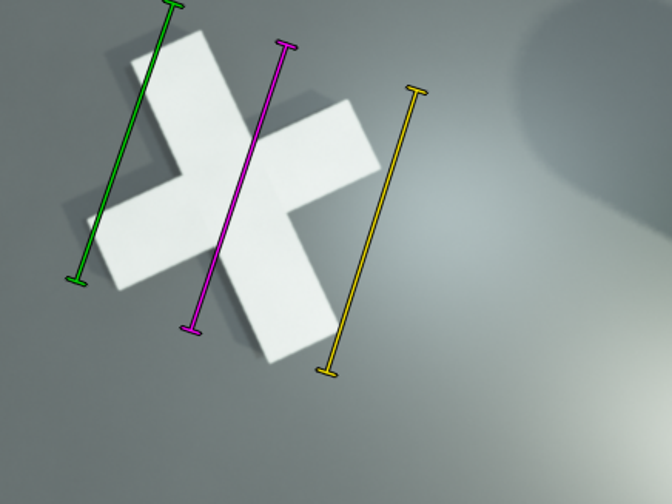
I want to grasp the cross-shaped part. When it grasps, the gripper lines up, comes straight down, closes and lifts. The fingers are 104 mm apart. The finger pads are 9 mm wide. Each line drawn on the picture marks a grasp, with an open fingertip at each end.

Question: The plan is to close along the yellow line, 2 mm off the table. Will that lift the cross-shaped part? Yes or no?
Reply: No
